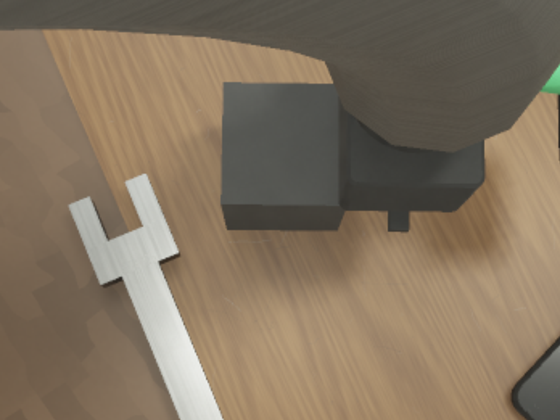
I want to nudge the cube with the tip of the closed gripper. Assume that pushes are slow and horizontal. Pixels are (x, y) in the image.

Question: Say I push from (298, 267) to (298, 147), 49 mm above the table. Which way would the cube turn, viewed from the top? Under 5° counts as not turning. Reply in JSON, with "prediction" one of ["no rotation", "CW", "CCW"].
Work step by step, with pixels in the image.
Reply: In the image, it goes mostly up.
The center of mass is at (283, 161). Projected to the push's height, it's at (284, 150).
The push's line passes right of the center of mass.
Pushing up, right of the center of mass, turns it counterclockwise.
Answer: {"prediction": "CCW"}
